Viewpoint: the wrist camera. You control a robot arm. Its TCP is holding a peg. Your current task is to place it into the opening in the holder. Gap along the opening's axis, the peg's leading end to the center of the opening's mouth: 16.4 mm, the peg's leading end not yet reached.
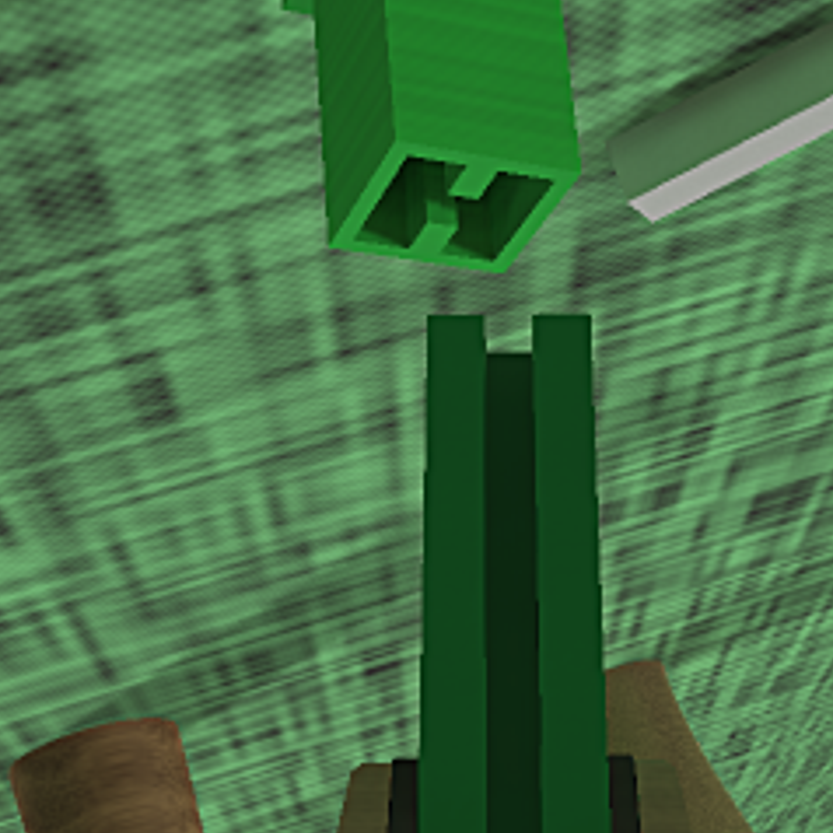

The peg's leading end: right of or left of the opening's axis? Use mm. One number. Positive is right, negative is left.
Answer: 3

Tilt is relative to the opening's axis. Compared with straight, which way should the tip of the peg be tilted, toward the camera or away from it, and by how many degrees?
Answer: Toward the camera, 10.9°

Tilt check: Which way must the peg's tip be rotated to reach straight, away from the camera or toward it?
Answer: The tip must be rotated 10.9° toward the camera.

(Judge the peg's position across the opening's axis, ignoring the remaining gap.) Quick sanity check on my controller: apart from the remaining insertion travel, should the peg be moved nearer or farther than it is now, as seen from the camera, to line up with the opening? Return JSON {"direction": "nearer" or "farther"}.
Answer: {"direction": "farther"}

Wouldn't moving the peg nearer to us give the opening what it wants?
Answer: No

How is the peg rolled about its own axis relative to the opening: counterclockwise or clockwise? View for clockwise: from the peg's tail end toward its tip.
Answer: counterclockwise

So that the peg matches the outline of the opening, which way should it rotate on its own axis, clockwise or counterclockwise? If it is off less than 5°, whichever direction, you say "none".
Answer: clockwise

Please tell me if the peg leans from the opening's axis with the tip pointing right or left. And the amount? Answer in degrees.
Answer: 4.1° right

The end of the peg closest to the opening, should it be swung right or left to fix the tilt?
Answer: It should be swung left.
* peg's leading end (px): (509, 362)
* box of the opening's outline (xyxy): [352, 158, 555, 259]
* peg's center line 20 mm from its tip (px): (511, 601)
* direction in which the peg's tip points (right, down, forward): [-0.01, -0.81, 0.58]
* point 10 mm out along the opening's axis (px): (463, 325)
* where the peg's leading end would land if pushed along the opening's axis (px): (489, 166)
